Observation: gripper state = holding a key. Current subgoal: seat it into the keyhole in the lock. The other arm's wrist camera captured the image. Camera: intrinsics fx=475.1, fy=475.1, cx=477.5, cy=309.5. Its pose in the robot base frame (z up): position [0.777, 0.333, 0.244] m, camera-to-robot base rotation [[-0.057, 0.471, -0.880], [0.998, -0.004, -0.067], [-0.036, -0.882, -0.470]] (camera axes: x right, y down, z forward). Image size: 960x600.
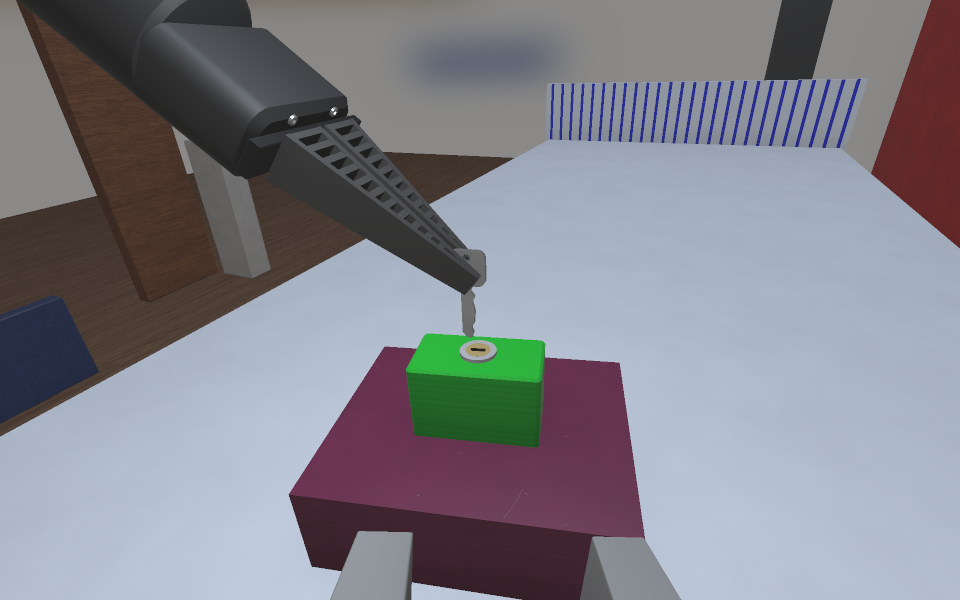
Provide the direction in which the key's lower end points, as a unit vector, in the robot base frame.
[0.05, 0.00, -1.00]
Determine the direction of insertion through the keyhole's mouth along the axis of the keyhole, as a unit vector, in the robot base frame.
[0.00, 0.00, -1.00]
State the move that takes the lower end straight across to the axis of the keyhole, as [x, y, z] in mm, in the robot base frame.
[0.5, 3.9, 0.0]
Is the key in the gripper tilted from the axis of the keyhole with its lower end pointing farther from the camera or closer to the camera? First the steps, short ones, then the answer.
Lower end at (470, 336)
30 mm back along its center line: (468, 284)
If it were straight, that would be at (467, 286)
The difference has a component of 1.2 px farther from the camera
At about 0.83 px/mm, that's 1.2 / 0.83 = 1.4 mm
Its upper end leans asin(1.4 / 30) = 3° that way, so its lower end points closer to the camera
Answer: Closer
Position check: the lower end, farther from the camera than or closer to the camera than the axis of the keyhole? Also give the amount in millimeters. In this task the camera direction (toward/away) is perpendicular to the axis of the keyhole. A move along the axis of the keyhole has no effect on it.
Farther, 0.8 mm
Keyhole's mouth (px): (478, 349)
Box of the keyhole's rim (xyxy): [470, 347, 486, 351]
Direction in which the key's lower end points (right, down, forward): [0.03, 0.90, 0.43]
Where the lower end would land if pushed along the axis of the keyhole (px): (471, 349)
